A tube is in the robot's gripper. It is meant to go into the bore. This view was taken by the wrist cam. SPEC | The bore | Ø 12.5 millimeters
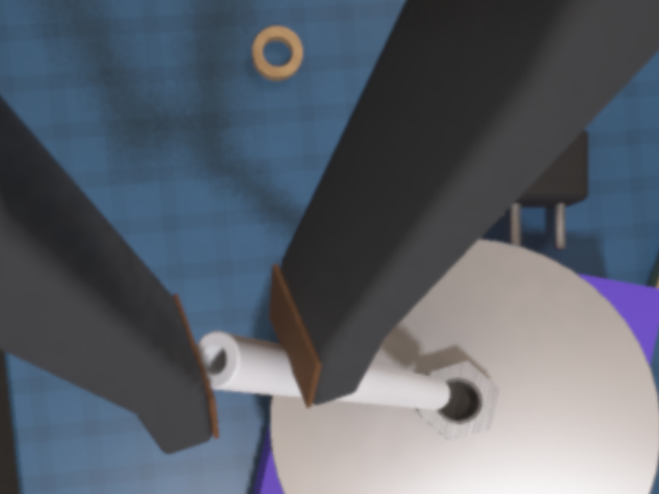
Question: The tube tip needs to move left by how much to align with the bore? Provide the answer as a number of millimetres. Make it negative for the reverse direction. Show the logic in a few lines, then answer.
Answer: Tip at [433, 393], bore at [458, 400]
Gap along the axis ≈ 13.3 mm
Pushed straight in, it lands at [431, 393]
Its miss has a component of 27.0 px left
Scale that way ≈ 3.3 px/mm
Offset = 27.0 / 3.3 = 8.2 mm
=> -8.2
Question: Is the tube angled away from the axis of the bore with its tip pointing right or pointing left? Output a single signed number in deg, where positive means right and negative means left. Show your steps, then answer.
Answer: Tip at [433, 393]
50 mm back along its center line: [366, 383]
If it were straight, that would be at [446, 392]
The difference has a component of 79.4 px left
At about 4.4 px/mm, that's 79.4 / 4.4 = 18.0 mm
Its rear end leans asin(18.0 / 50) = 21° that way, so its tip points right
=> 21
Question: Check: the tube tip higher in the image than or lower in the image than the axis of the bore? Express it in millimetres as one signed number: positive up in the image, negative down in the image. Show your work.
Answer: Tip at [433, 393], bore at [458, 400]
Gap along the axis ≈ 13.3 mm
Pushed straight in, it lands at [431, 393]
Its miss has a component of 7.1 px up in the image
Scale that way ≈ 3.19 px/mm
Offset = 7.1 / 3.19 = 2.2 mm
=> 2.2
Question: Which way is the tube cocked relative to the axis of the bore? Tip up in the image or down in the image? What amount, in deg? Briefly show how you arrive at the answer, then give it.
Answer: Tip at [433, 393]
50 mm back along its center line: [366, 383]
If it were straight, that would be at [446, 392]
The difference has a component of 9.8 px up in the image
At about 4.29 px/mm, that's 9.8 / 4.29 = 2.3 mm
Its rear end leans asin(2.3 / 50) = 3° that way, so its tip points down in the image
=> 3° down
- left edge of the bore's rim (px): [437, 400]
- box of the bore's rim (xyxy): [437, 381, 479, 420]
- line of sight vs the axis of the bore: 5°
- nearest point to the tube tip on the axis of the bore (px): [462, 401]
